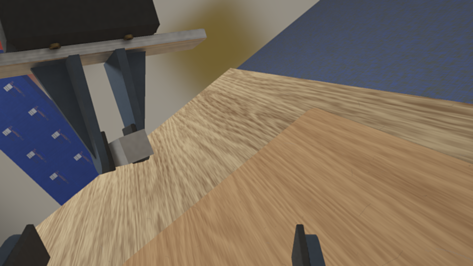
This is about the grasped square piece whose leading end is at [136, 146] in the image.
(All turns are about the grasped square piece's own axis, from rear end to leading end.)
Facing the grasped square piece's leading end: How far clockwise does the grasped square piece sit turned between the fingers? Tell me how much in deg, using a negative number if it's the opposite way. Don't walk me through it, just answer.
-4.8
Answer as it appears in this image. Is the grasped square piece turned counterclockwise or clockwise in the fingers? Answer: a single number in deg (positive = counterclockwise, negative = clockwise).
4.8
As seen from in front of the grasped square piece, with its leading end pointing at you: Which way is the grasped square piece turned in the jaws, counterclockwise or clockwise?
Counterclockwise
